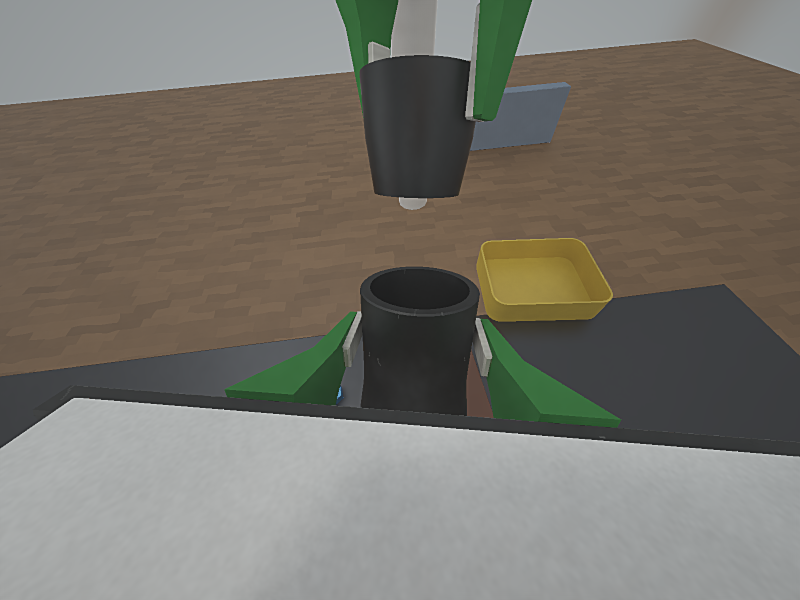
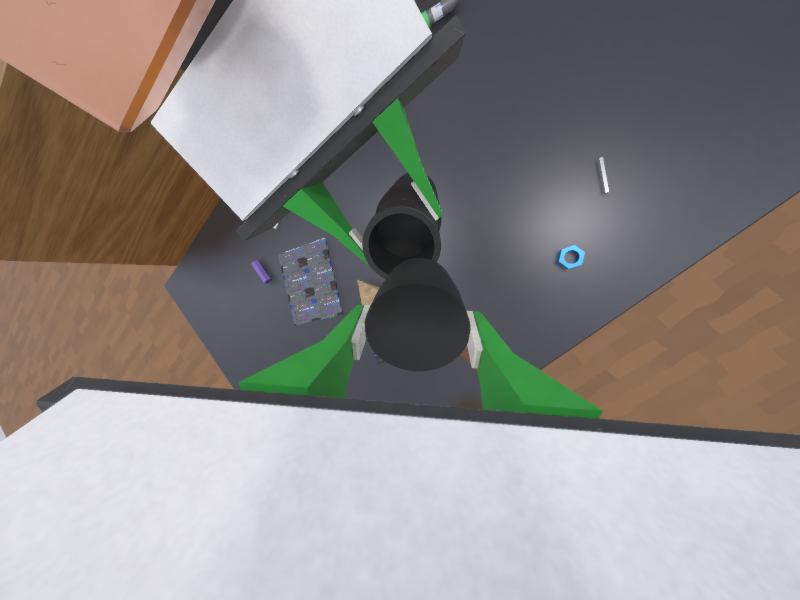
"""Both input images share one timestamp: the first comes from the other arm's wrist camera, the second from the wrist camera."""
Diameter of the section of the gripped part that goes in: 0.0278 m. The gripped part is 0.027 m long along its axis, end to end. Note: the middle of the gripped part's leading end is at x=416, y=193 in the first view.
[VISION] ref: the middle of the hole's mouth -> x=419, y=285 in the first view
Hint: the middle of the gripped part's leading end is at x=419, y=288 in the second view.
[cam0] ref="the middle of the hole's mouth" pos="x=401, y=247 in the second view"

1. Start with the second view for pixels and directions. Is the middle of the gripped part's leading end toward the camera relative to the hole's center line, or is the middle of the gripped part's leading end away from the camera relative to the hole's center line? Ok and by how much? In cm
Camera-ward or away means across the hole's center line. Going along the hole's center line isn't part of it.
away, 0.65 cm
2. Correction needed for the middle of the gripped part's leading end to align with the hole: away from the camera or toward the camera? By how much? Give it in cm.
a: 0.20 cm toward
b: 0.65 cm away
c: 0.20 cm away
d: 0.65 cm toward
d
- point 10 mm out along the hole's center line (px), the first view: x=421, y=251
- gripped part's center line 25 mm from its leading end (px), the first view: x=420, y=83
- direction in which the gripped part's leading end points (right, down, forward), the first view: [-0.02, 0.89, 0.45]
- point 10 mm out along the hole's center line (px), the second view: x=399, y=255
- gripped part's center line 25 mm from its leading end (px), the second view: x=416, y=328
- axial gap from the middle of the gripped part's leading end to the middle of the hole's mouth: 2.37 cm
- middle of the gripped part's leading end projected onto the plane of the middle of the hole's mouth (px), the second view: x=420, y=264
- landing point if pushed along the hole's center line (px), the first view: x=413, y=271
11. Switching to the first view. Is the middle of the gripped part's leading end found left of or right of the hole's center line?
left
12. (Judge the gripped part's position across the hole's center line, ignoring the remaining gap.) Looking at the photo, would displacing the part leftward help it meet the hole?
No
